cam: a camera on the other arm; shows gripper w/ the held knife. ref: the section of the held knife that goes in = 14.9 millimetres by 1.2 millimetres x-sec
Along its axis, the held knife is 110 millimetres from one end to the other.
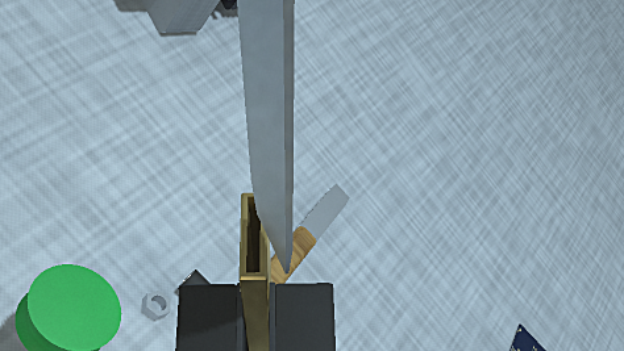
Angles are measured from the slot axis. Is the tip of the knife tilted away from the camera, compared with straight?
Yes

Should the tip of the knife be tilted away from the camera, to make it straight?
No

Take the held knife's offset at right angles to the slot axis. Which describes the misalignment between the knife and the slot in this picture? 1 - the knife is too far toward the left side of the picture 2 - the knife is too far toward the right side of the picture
2

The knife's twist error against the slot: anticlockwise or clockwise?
The twist error is anticlockwise.

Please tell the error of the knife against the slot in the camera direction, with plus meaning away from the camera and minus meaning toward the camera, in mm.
-3.1 mm
